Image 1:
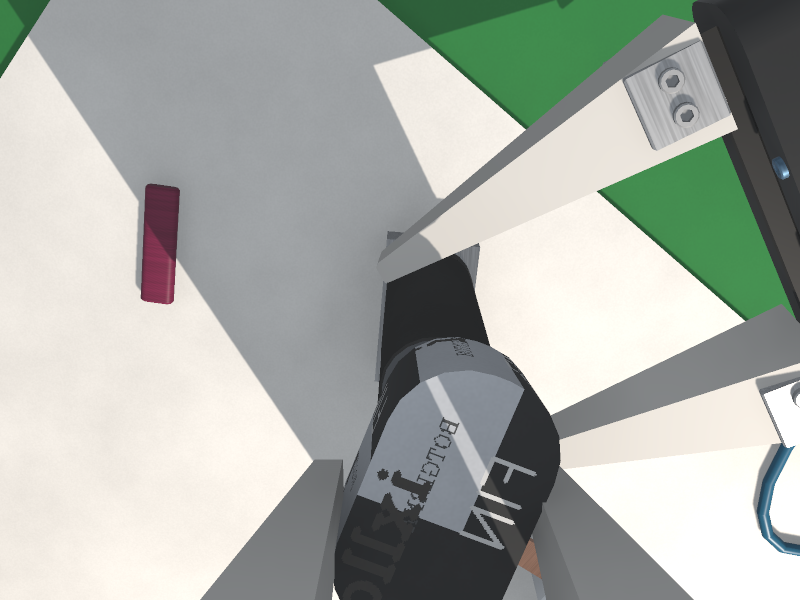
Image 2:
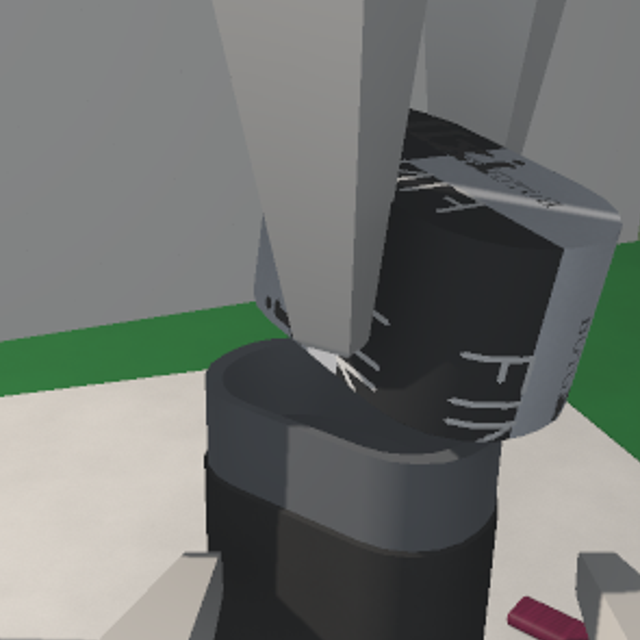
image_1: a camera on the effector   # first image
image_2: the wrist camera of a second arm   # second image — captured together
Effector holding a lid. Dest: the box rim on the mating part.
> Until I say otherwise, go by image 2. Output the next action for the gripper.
Tilt the lid's tail end 7 degrees left and 5 degrees away from the camera, pivoting on its leading end. Twist it 17 degrees counterclockwise, as seen from its tail end. Move the lid 7.9 mm left and 3.0 mm away from the camera. Then push it straight on.

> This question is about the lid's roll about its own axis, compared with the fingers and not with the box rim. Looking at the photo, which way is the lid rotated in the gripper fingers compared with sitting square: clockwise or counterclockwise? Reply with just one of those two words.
clockwise

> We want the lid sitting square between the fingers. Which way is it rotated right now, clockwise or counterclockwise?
Right now it's rotated clockwise, by 22°.

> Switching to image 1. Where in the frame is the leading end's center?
(435, 457)

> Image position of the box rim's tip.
(437, 464)

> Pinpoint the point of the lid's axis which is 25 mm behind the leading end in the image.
(443, 505)

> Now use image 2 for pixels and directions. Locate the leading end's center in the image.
(402, 339)

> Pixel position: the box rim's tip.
(349, 393)

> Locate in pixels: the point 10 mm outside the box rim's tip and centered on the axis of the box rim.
(351, 337)

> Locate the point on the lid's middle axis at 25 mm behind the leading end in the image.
(434, 188)

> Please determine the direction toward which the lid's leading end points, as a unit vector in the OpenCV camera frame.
[-0.16, 0.86, 0.49]

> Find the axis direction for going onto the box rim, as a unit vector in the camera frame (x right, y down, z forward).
[-0.03, 0.91, 0.41]

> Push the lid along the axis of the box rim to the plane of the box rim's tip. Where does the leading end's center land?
(398, 404)

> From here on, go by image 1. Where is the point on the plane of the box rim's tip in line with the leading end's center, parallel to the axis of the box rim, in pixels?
(433, 432)
